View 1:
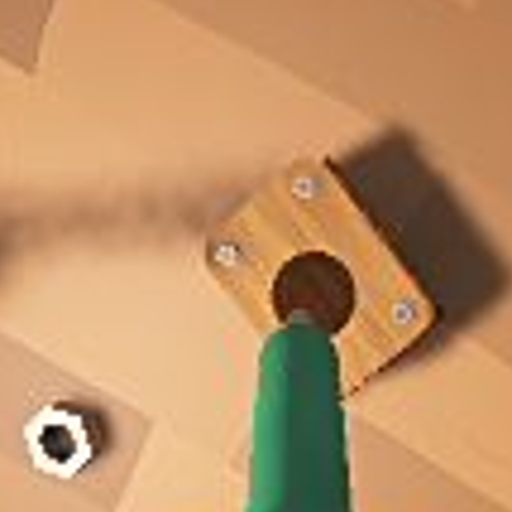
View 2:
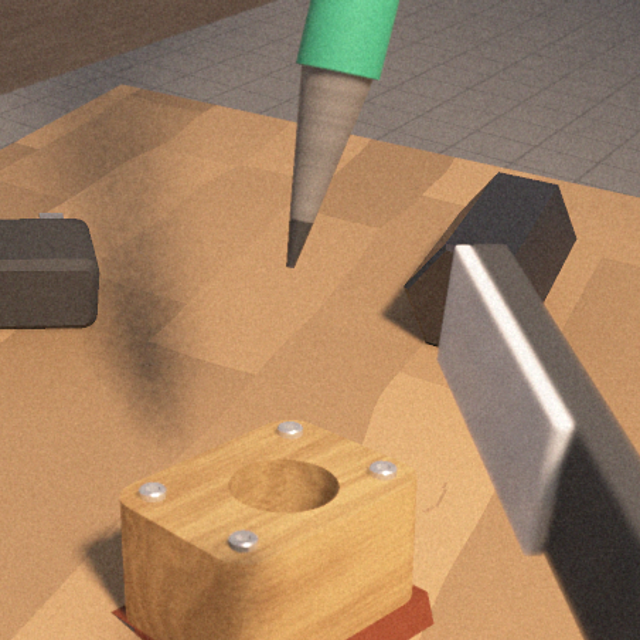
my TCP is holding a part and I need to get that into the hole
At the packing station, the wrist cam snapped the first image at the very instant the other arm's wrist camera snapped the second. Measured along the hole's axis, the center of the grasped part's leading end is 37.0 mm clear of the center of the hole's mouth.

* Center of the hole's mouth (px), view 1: (313, 296)
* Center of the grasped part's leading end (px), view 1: (298, 308)
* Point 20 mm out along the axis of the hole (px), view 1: (297, 298)
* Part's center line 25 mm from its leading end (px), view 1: (298, 351)
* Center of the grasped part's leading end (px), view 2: (290, 267)
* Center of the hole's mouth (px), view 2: (283, 485)
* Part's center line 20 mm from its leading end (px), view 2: (320, 141)
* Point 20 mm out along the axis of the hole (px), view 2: (283, 375)
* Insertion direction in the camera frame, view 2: [0.06, 0.92, 0.38]
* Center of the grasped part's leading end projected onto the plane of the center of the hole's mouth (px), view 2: (289, 475)
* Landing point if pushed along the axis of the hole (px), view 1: (328, 303)
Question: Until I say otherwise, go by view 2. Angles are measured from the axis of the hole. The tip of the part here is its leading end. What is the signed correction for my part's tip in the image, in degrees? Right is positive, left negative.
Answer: 13°
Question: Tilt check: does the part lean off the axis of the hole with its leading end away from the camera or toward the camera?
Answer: Toward
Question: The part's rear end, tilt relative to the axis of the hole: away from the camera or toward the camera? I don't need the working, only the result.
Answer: Away
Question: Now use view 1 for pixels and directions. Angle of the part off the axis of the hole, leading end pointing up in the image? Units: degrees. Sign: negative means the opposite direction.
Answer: 15
